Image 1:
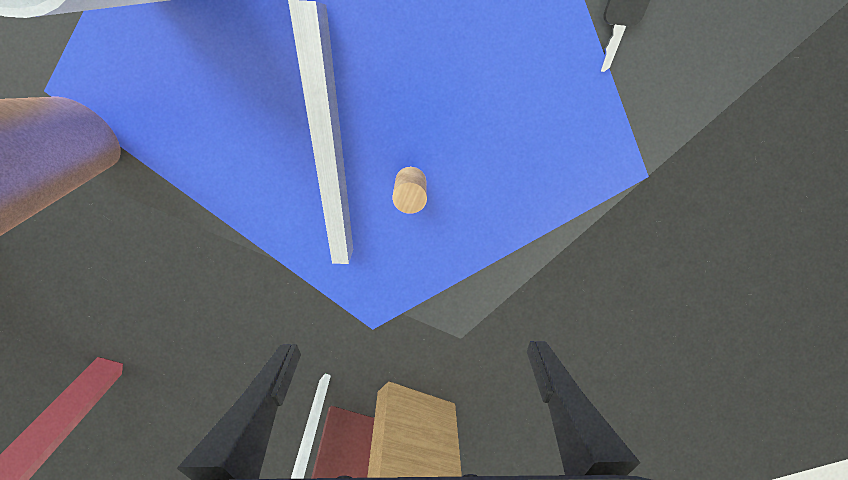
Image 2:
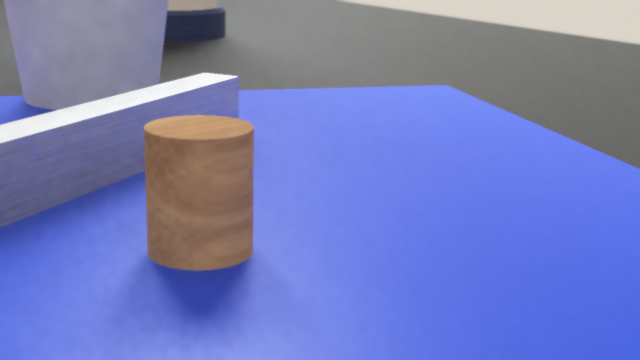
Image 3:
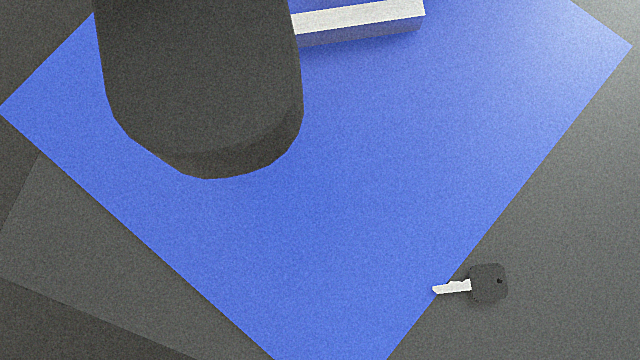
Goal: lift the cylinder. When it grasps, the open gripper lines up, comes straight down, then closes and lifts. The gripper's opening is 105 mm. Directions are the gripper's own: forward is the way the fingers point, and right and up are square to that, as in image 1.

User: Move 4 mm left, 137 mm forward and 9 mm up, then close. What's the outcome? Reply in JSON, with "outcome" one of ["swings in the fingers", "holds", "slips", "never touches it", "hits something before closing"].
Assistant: {"outcome": "holds"}
